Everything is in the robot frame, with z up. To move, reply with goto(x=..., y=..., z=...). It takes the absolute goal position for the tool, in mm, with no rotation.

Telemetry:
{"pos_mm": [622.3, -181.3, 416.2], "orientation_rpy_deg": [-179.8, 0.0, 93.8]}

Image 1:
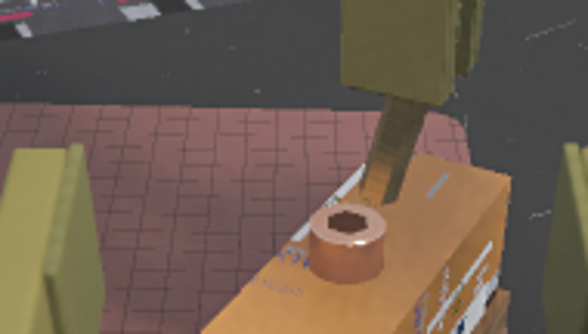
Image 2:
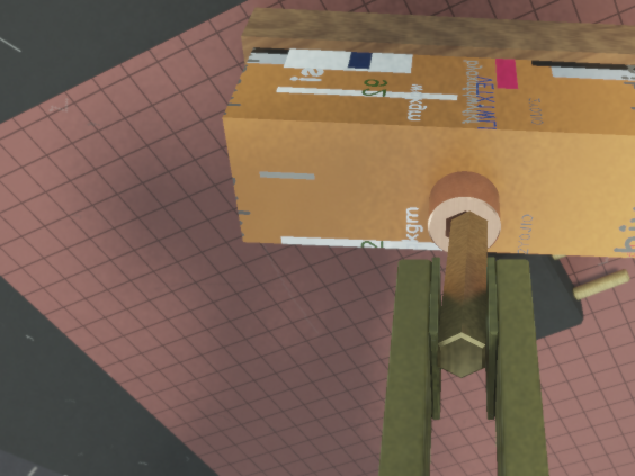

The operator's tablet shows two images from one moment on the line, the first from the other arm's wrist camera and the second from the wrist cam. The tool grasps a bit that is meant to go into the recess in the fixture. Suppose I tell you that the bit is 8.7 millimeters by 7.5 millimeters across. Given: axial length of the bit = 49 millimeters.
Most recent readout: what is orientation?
[-179.8, 0.0, 93.8]
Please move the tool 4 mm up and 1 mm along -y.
goto(x=622.3, y=-182.3, z=420.2)
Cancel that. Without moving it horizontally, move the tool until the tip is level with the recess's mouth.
goto(x=622.3, y=-181.3, z=407.2)
